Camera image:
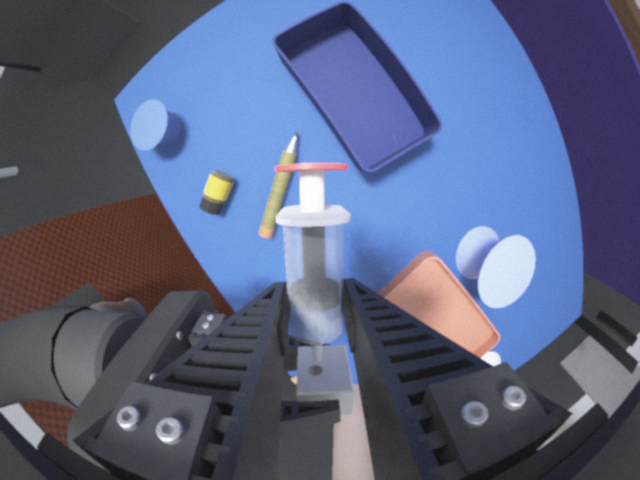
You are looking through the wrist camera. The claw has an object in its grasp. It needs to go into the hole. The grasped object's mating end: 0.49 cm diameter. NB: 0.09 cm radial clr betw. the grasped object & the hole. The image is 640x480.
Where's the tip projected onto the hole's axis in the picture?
(314, 356)
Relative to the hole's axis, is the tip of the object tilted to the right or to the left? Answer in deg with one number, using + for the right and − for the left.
-1
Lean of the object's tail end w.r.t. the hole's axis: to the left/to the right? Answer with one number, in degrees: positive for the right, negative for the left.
1
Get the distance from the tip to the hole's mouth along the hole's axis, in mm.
9
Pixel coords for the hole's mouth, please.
(315, 370)
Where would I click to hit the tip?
(317, 359)
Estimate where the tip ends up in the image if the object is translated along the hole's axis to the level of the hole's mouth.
(318, 373)
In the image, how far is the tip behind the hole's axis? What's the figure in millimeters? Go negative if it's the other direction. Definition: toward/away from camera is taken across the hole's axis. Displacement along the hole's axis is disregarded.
-2
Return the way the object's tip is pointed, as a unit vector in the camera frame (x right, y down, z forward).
[0.02, 0.97, 0.24]
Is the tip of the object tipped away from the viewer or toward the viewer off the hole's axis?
toward
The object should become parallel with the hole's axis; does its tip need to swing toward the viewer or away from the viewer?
away
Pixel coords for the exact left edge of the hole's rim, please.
(308, 370)
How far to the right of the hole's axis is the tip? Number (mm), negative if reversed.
1
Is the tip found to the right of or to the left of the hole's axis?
right
